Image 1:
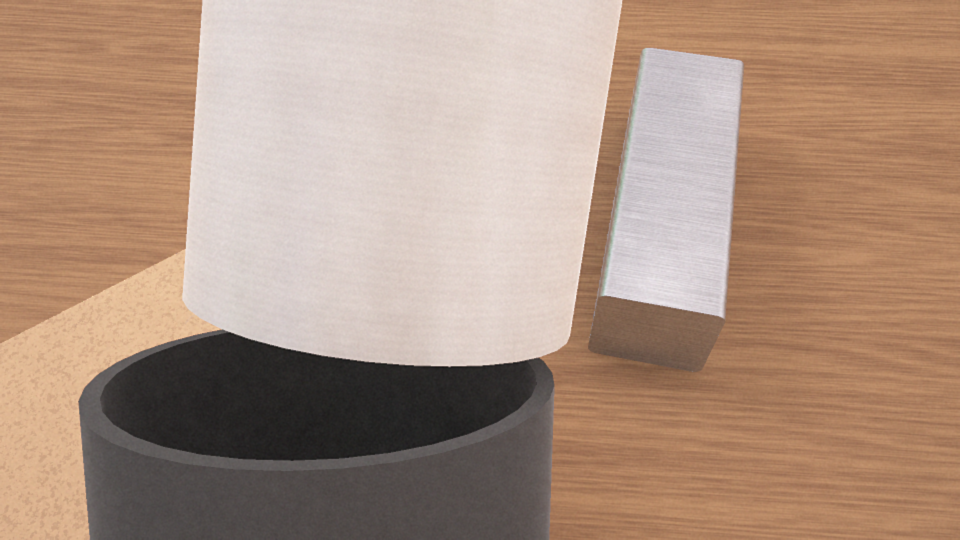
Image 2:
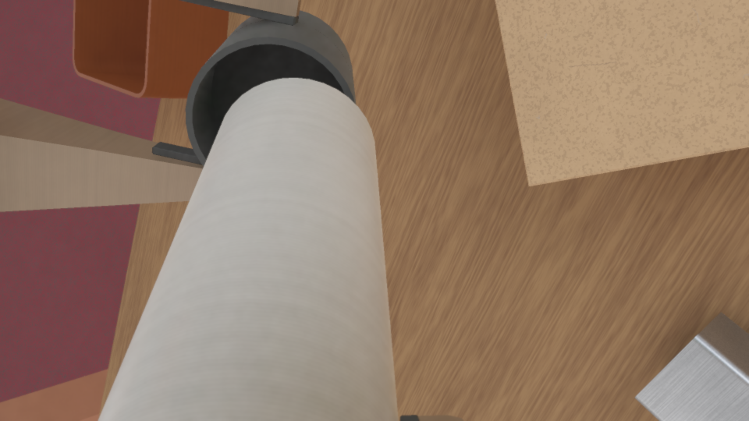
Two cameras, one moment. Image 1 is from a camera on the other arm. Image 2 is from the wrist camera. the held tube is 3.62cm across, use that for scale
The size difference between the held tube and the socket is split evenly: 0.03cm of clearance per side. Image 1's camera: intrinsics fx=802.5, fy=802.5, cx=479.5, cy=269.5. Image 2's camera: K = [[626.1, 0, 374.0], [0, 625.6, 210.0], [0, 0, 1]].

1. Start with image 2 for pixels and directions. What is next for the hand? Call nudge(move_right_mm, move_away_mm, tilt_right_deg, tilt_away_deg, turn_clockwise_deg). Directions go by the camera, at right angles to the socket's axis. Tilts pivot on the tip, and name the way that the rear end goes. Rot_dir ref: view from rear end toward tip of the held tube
nudge(-7.0, -3.9, -1, -7, 0)
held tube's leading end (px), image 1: [382, 305]
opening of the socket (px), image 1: [328, 373]
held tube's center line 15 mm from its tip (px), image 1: [400, 149]
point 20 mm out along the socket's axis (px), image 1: [323, 144]
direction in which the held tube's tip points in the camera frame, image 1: [-0.13, 0.98, 0.17]
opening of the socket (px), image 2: [272, 124]
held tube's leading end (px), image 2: [297, 152]
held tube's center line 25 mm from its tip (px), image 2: [288, 209]
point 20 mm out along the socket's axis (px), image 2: [263, 153]
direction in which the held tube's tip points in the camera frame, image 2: [-0.04, -0.53, 0.85]
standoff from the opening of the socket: 4.5 mm
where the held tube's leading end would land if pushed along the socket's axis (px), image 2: [298, 146]
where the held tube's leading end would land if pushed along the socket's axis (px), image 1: [382, 351]
